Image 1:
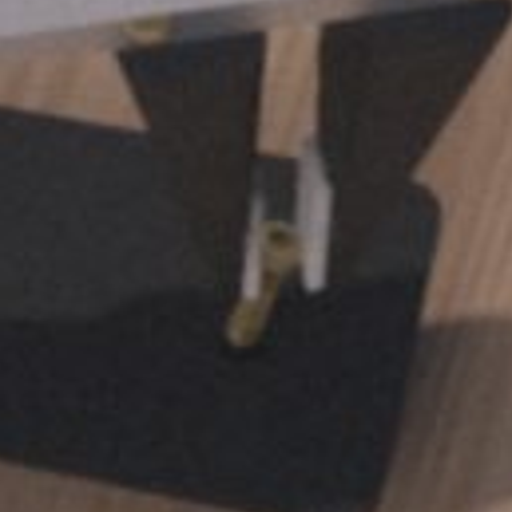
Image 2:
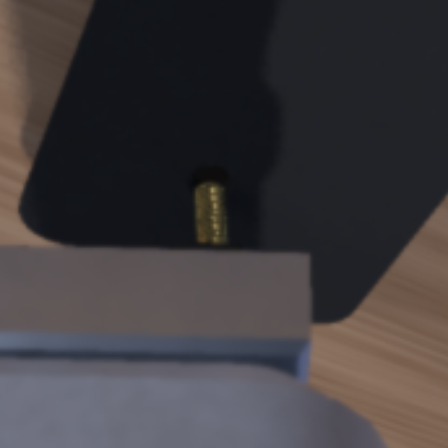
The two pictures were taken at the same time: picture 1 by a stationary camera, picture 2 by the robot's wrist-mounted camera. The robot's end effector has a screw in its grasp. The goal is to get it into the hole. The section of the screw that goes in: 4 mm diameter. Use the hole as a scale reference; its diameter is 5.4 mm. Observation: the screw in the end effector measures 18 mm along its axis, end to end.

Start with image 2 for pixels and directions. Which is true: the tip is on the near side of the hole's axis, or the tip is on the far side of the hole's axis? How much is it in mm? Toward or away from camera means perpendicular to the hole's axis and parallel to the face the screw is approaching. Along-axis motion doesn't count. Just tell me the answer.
0 mm
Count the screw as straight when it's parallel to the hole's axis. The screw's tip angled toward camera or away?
toward
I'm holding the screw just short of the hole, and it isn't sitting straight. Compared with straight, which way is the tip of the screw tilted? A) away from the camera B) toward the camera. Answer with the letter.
B
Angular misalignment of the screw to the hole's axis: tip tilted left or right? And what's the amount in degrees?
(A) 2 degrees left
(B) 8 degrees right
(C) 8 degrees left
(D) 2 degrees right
C
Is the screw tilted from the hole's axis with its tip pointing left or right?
Left
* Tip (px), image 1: (241, 334)
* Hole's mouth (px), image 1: (241, 342)
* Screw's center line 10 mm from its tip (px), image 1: (261, 283)
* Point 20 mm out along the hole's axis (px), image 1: (246, 253)
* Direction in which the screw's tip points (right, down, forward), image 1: [-0.13, 0.66, 0.74]
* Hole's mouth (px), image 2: (210, 182)
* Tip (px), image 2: (210, 190)
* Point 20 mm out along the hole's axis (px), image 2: (198, 291)
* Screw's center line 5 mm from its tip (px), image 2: (211, 221)
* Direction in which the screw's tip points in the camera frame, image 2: [-0.08, -0.86, 0.50]
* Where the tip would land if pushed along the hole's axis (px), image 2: (211, 182)
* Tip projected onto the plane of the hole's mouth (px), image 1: (240, 342)
